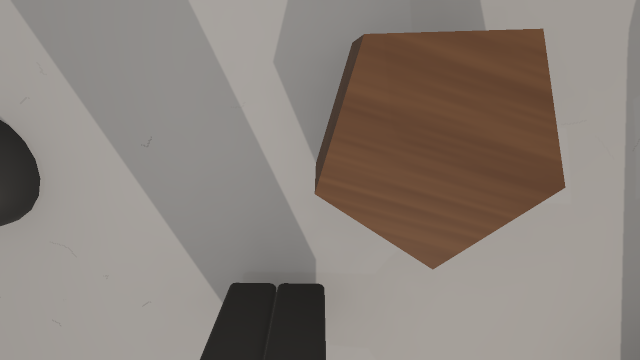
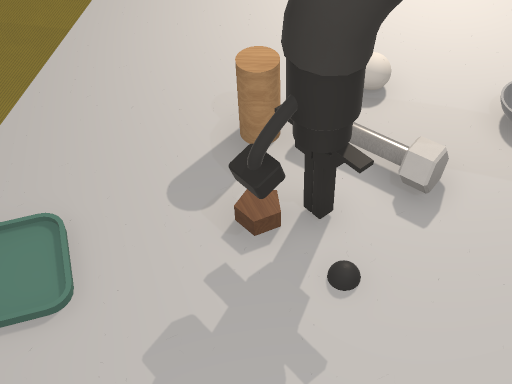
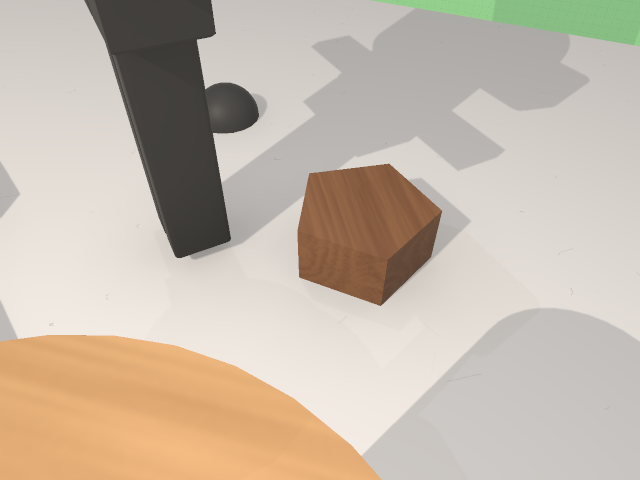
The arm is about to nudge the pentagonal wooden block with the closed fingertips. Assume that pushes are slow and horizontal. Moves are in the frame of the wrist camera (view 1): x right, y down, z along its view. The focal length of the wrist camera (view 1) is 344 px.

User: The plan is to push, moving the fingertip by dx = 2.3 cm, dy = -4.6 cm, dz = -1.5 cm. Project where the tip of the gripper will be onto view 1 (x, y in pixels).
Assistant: (361, 151)

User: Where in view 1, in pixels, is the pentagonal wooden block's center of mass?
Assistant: (425, 139)

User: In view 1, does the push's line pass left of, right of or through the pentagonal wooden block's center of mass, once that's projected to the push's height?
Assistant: Left of it

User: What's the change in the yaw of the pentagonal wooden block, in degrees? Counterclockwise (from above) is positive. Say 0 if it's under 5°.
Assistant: -11
